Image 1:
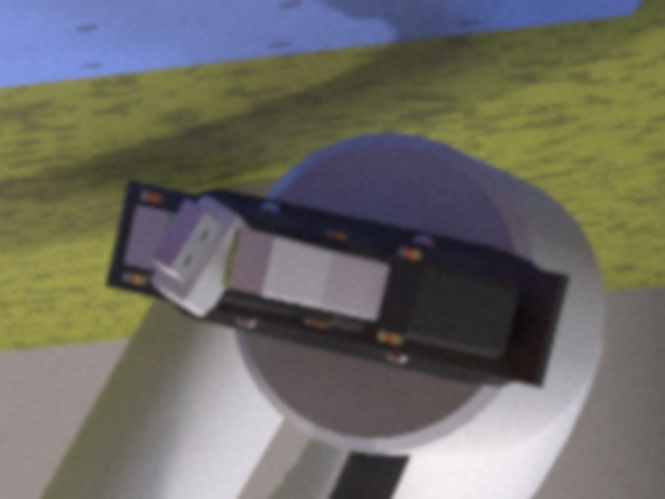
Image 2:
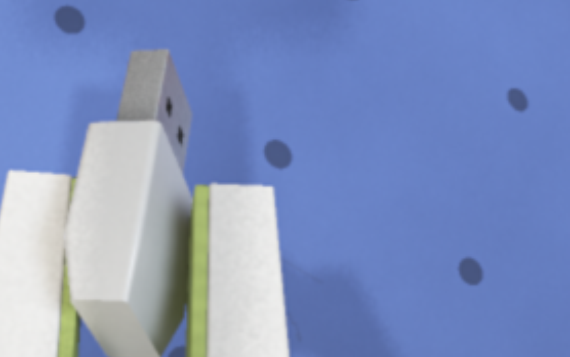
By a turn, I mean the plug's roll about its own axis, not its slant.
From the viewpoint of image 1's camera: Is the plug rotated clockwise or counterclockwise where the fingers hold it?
clockwise
